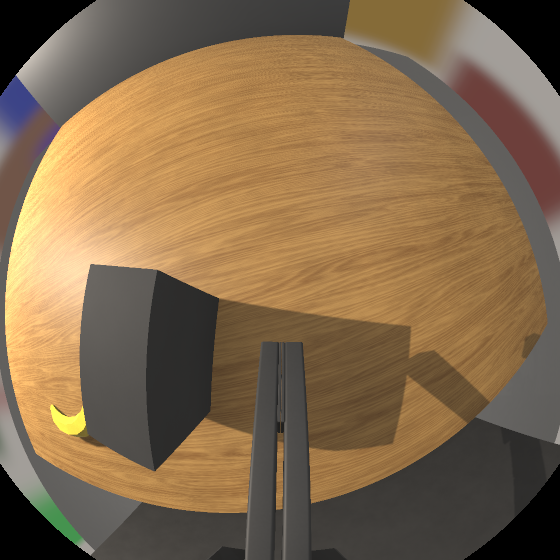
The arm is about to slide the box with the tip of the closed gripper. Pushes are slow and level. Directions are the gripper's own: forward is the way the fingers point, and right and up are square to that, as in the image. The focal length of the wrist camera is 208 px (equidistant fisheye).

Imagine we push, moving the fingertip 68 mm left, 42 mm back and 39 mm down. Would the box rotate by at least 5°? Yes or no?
Yes

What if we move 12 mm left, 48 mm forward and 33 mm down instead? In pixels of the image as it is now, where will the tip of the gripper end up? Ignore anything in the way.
(265, 326)
